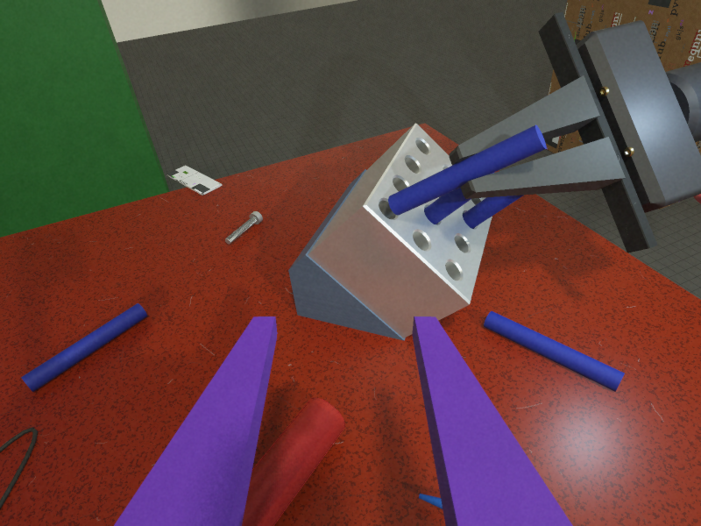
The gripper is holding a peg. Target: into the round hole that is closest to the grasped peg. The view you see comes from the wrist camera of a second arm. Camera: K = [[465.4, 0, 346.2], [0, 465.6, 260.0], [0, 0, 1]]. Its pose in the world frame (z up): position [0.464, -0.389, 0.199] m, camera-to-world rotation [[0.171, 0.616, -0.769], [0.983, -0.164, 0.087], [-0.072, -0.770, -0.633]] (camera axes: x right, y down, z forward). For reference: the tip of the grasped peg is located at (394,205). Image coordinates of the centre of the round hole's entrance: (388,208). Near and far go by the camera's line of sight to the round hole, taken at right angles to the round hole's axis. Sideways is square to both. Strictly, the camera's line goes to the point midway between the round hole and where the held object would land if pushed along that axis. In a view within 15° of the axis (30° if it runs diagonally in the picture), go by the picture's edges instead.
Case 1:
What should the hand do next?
Swing the peg's tail end 13° up in the image and 7° closer to the camera, pivoting on its tip. Move the peg 0.7 mm up in the image and 0.6 mm farther from the camera. Then slide it straight in.
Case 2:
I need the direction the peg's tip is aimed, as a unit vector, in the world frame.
[-0.37, -0.75, -0.55]
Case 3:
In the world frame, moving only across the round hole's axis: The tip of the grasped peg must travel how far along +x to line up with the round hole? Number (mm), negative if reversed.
-0.9
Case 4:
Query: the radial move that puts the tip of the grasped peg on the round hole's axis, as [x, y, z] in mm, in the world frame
[-0.9, 0.1, 0.4]
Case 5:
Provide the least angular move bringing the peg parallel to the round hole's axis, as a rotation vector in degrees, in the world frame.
[14, -5, -2]
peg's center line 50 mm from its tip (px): (476,166)
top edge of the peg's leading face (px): (389,195)
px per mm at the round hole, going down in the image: 1.8
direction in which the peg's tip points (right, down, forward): [-0.76, 0.31, 0.57]
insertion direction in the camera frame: [-0.57, 0.45, 0.68]
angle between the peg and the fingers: 48°
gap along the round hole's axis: 5.1 mm
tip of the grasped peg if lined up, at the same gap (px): (394,204)
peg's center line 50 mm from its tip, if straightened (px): (460,150)
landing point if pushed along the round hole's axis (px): (388,210)
